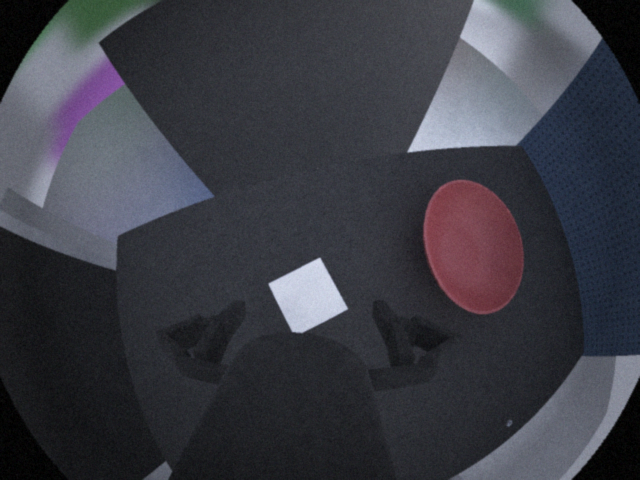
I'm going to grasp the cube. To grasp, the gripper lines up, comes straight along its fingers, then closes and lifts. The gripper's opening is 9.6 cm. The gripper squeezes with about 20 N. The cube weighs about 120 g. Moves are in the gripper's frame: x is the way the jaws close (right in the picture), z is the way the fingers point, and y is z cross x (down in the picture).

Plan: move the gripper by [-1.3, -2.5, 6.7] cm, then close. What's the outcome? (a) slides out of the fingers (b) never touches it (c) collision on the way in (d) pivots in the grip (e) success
a

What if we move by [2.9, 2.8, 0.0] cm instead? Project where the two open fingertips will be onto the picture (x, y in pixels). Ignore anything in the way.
[285, 340] and [403, 336]

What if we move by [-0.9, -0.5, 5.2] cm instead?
[253, 281] and [352, 281]

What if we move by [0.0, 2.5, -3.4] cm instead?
[236, 361] and [380, 363]

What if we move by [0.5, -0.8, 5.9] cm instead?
[268, 275] and [365, 275]

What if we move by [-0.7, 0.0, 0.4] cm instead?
[239, 306] and [362, 307]

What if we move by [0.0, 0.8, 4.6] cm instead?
[261, 296] and [361, 295]

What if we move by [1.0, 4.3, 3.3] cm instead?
[271, 333] and [371, 332]

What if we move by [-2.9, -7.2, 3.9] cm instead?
[224, 213] and [331, 210]
